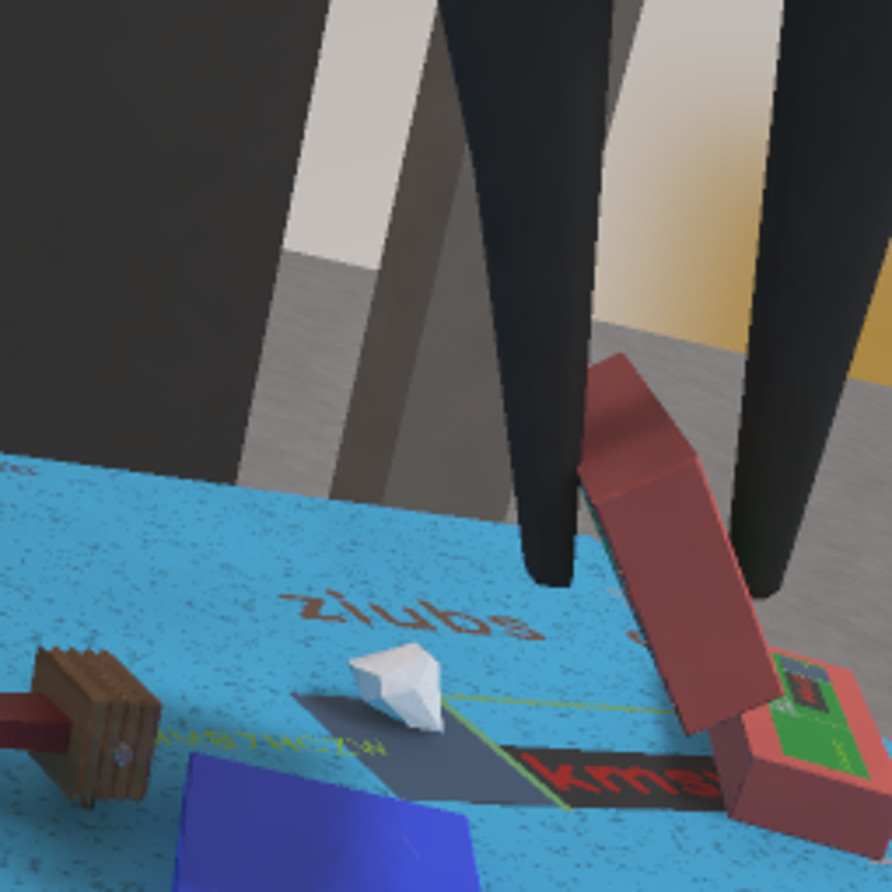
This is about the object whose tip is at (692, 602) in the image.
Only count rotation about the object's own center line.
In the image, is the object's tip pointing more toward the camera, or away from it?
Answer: toward

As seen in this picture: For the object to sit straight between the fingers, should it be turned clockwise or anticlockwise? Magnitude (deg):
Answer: 27° clockwise

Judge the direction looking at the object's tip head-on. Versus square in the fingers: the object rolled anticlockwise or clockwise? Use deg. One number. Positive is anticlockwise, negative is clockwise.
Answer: 27

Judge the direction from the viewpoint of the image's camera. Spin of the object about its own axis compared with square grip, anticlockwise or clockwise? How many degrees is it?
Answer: 27° anticlockwise

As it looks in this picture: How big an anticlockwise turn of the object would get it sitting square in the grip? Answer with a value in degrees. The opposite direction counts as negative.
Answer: -27
